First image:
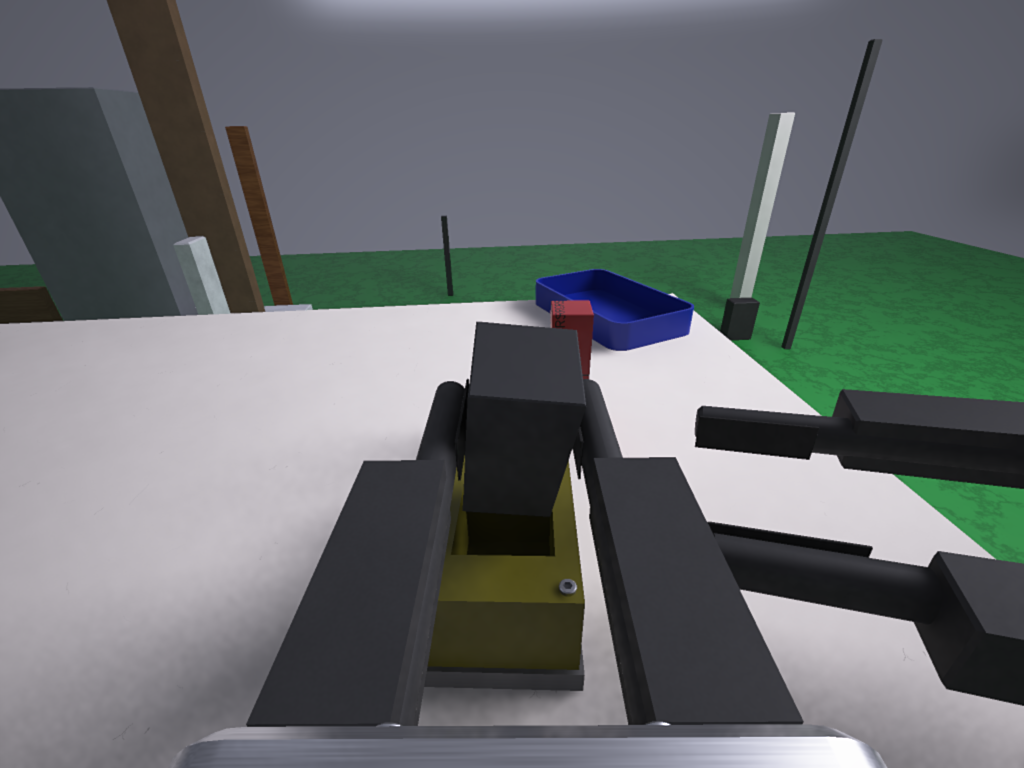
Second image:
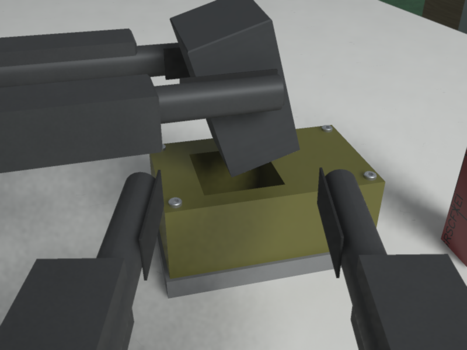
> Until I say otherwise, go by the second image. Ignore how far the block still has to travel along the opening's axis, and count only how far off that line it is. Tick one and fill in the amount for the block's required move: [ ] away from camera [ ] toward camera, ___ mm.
Toward camera, 2 mm
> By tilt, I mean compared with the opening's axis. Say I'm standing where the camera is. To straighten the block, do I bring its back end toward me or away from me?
Away
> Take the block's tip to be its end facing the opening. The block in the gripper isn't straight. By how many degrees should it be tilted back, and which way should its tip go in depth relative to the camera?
12°, tip toward the camera
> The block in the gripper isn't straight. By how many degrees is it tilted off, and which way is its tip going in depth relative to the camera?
12°, tip away from the camera
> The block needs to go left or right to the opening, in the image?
Left
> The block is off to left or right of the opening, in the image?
Right
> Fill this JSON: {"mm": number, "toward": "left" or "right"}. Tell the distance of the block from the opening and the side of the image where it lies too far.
{"mm": 9, "toward": "right"}
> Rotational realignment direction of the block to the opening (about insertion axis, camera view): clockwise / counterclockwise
clockwise
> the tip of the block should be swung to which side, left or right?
left
